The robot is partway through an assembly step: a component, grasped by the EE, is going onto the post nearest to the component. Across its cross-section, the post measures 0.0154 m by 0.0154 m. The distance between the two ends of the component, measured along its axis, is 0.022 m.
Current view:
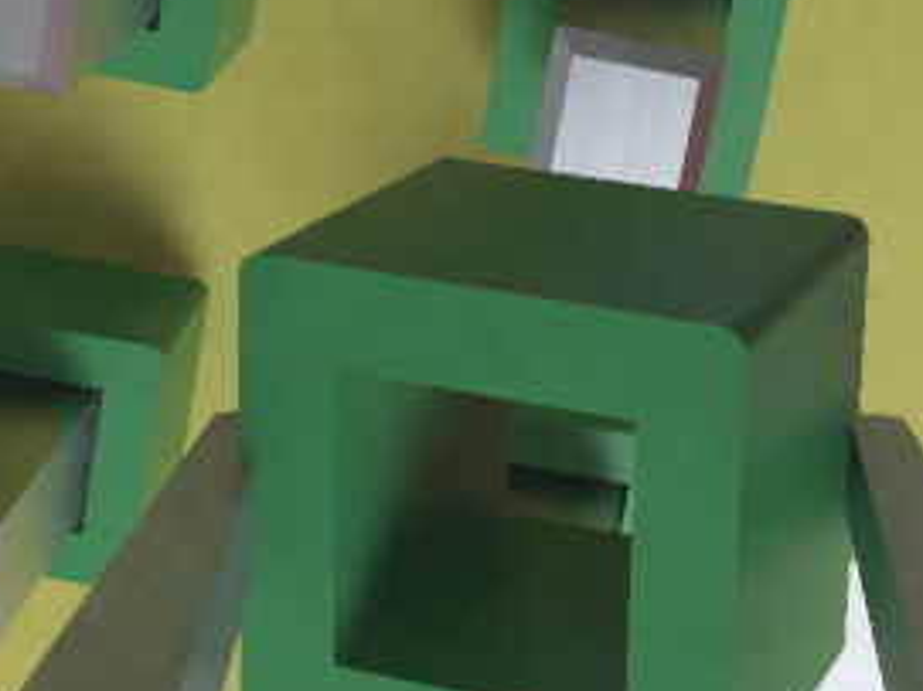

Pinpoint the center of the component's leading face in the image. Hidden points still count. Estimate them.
(636, 406)
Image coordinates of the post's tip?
(624, 128)
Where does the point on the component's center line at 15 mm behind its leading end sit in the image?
(533, 498)
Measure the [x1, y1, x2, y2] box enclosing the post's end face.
[549, 55, 699, 200]
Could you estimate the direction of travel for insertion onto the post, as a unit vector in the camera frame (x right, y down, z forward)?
[-0.05, -0.24, 0.97]
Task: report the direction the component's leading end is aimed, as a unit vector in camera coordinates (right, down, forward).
[0.30, -0.20, 0.93]
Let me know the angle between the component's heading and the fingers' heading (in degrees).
24
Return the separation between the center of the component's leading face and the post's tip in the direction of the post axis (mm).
63.9
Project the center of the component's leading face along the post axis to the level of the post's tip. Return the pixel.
(664, 132)
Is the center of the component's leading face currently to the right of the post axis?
yes
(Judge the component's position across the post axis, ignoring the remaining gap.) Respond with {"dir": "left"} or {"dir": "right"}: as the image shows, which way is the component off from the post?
{"dir": "right"}
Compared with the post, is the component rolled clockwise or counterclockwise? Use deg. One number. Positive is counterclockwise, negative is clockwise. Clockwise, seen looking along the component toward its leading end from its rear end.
9
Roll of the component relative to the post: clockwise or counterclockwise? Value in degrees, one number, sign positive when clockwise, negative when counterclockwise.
-9
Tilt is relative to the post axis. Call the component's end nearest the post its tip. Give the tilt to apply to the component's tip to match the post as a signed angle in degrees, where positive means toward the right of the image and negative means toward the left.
-20°
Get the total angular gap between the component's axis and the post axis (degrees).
20
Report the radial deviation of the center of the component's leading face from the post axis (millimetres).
3.6
